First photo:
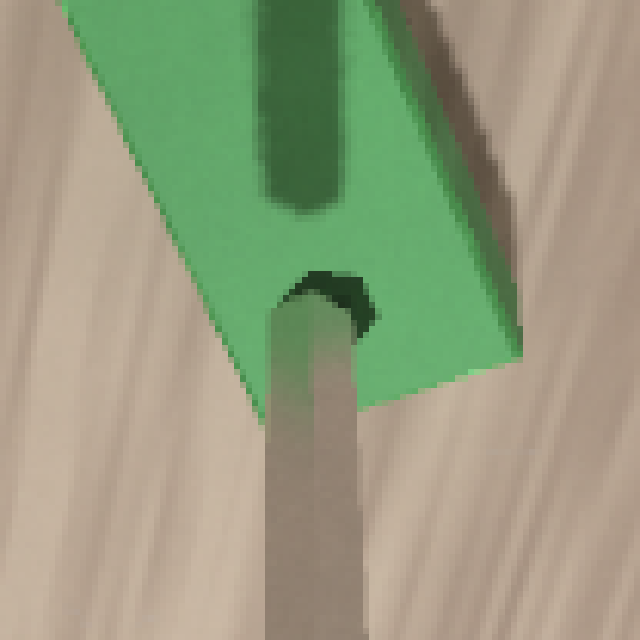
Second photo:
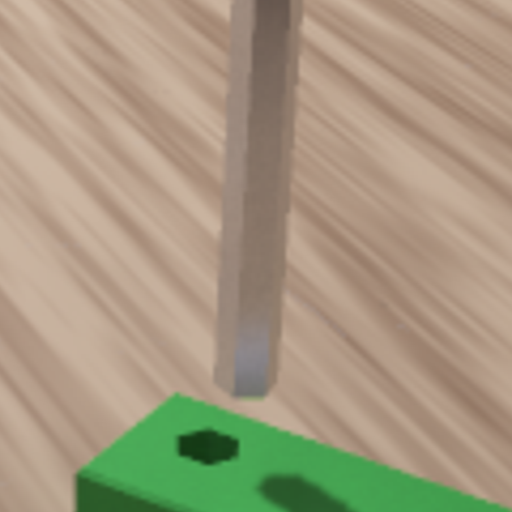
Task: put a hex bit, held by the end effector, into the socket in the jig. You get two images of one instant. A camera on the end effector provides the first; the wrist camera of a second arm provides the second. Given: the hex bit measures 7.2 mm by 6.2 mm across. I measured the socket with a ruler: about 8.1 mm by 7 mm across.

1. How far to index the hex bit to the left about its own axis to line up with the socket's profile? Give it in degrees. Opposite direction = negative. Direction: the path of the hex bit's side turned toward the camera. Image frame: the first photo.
23

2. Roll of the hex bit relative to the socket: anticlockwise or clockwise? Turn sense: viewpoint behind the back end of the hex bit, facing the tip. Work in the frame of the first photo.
Clockwise

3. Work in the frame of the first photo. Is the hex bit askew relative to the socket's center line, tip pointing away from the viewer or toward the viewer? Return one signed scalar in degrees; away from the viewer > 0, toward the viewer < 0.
1

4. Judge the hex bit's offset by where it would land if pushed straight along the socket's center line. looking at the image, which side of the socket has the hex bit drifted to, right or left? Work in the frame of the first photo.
left

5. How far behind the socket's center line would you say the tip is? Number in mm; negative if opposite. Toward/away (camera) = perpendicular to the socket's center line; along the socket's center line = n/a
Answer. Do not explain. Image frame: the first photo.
-4

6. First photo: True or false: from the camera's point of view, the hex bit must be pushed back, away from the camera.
True

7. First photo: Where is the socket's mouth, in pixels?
(328, 311)

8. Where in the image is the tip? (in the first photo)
(308, 330)

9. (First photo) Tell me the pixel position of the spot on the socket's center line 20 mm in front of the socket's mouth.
(322, 454)

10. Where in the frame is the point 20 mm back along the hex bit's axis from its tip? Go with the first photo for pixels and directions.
(312, 479)

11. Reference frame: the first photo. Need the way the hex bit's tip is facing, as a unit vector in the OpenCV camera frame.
[-0.03, -0.48, 0.88]

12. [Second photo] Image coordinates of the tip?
(245, 385)

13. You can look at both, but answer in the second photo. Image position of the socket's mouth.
(208, 446)

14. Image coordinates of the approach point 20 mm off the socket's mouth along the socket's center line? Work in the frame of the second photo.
(218, 292)

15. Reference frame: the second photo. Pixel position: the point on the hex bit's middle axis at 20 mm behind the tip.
(254, 226)

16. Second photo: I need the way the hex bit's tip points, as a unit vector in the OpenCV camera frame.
[-0.02, 0.83, 0.56]

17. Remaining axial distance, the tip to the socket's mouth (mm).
10 mm

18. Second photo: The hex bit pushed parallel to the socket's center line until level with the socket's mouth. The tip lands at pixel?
(239, 460)

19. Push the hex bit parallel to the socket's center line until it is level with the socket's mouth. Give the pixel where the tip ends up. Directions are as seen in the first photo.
(312, 264)
